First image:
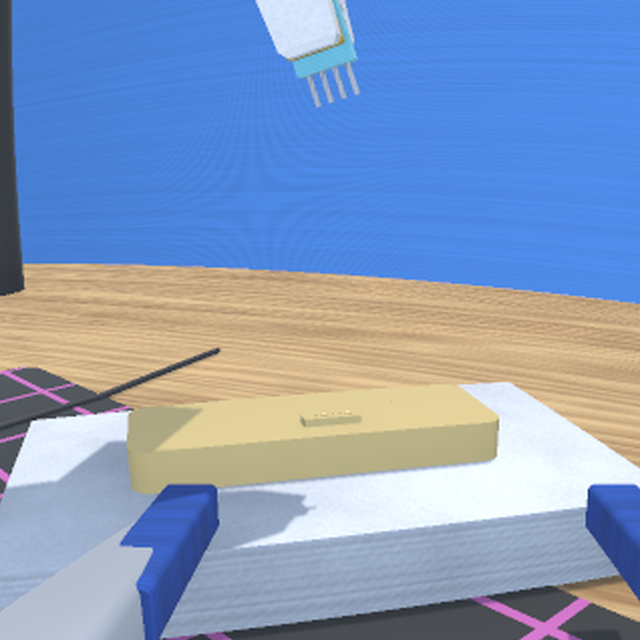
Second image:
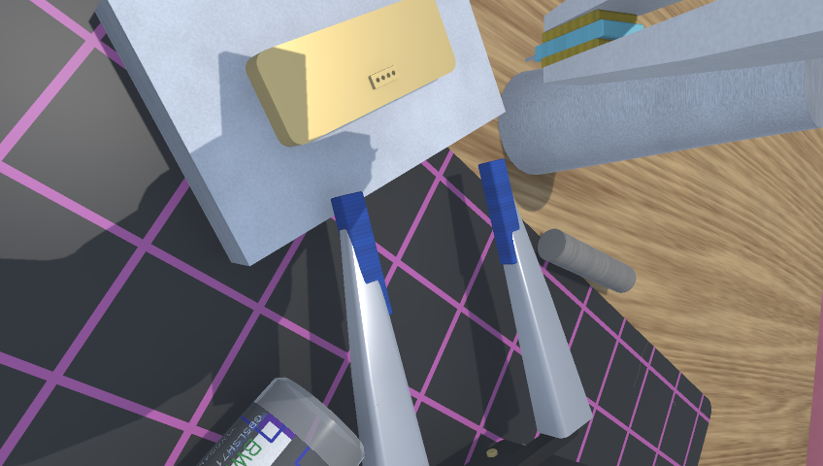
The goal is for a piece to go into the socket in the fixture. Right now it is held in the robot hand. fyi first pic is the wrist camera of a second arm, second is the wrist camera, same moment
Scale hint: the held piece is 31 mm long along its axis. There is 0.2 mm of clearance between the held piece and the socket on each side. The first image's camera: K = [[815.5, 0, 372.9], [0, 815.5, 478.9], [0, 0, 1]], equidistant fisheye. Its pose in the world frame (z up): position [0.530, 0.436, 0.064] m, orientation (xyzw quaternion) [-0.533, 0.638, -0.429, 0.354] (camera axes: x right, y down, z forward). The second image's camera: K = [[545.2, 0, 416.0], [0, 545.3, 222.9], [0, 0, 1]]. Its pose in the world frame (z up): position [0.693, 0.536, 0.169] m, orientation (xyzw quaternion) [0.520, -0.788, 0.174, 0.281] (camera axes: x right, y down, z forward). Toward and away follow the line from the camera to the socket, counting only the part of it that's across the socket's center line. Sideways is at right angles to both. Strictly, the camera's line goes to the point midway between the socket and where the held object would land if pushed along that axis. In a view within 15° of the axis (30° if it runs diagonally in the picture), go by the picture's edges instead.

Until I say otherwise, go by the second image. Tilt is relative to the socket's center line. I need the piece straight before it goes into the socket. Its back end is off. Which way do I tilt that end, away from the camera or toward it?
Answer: Away from the camera.
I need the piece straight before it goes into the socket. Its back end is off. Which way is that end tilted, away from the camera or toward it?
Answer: Toward the camera.
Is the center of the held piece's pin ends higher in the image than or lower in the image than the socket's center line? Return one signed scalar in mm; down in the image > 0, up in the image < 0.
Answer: 8.5
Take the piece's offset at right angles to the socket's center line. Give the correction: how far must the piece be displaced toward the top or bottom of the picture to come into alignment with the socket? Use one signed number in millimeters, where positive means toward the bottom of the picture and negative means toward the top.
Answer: -8.5 mm
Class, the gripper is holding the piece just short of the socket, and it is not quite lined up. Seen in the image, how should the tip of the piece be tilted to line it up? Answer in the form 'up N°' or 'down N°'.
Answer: up 4°
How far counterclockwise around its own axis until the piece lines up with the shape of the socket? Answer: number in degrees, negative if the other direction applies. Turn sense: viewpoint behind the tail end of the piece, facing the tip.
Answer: 26
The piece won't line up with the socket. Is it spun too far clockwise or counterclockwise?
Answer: It's spun 26° too far clockwise.
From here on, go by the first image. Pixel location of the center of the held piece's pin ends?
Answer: (337, 100)
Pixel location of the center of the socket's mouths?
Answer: (330, 414)
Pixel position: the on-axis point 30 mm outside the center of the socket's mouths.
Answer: (329, 273)
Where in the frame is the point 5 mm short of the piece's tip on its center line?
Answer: (330, 75)
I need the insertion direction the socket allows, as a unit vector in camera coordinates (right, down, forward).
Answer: [0.00, 0.92, 0.38]
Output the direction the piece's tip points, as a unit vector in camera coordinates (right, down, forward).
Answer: [0.29, 0.89, 0.35]
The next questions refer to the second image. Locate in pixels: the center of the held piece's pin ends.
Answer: (538, 61)
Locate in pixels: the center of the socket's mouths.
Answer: (386, 76)
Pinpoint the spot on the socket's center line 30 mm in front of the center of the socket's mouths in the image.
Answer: (442, 57)
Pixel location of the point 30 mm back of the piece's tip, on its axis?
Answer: (619, 31)
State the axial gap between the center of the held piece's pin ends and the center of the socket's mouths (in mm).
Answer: 64.4 mm
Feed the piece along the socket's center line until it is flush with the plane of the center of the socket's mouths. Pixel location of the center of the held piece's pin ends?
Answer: (394, 99)
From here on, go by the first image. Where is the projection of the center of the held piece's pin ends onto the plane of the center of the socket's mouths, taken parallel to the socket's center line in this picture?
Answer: (339, 426)
